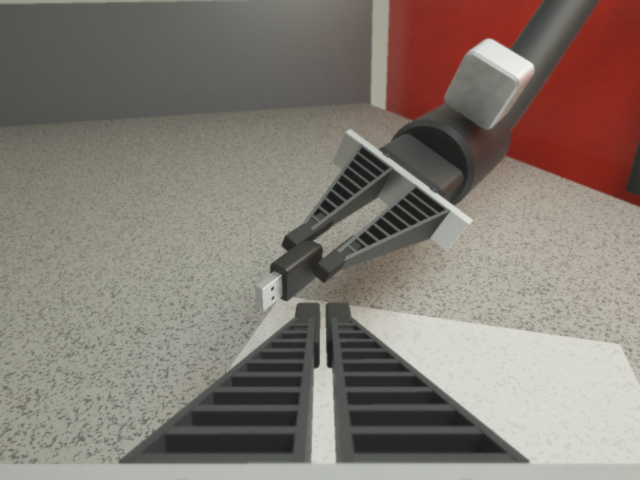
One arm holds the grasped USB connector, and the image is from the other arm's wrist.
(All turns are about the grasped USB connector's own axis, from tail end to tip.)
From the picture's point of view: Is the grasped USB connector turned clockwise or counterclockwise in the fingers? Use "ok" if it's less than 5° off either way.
counterclockwise
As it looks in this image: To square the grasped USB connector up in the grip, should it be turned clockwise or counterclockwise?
clockwise
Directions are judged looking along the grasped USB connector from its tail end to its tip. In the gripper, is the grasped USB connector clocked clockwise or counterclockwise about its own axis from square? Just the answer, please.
clockwise
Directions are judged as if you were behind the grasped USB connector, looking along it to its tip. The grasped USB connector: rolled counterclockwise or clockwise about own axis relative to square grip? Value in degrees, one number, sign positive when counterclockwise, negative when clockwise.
-19
